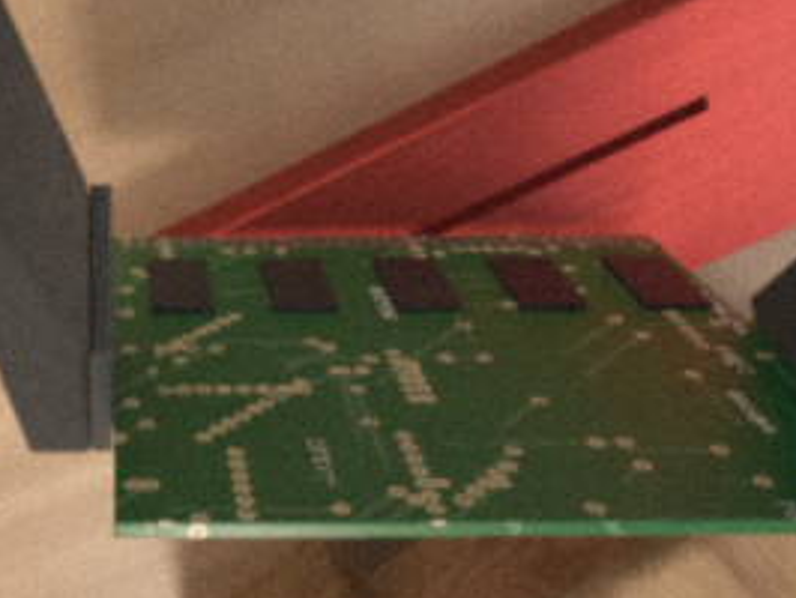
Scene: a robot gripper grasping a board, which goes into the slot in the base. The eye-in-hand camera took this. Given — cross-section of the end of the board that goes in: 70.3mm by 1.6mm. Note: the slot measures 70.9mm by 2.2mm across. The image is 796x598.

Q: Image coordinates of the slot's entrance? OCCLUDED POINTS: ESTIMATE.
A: (434, 230)
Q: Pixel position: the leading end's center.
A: (377, 241)
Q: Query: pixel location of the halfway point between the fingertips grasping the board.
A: (435, 374)
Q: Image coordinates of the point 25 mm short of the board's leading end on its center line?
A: (422, 322)
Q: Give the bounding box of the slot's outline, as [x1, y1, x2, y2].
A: [193, 96, 703, 347]
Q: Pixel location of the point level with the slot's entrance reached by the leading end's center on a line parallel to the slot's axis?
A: (374, 237)
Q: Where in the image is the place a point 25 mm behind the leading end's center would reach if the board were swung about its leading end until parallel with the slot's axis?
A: (426, 317)
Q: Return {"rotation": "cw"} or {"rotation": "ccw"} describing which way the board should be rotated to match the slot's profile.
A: {"rotation": "ccw"}
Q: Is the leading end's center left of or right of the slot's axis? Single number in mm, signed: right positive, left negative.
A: -7.8
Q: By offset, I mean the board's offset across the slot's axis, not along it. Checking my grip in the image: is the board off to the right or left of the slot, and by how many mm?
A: Left, 7.8 mm
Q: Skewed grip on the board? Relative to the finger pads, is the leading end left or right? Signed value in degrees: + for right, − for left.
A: 0
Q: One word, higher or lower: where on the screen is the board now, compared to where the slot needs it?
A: lower
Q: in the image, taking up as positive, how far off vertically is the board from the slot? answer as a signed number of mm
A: -0.9 mm
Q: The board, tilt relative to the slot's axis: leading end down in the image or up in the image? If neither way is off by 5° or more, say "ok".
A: ok
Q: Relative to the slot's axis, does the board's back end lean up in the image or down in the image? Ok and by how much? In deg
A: 1° down
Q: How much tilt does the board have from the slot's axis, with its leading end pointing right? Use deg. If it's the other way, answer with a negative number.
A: +1
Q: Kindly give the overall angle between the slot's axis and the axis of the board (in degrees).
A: 2
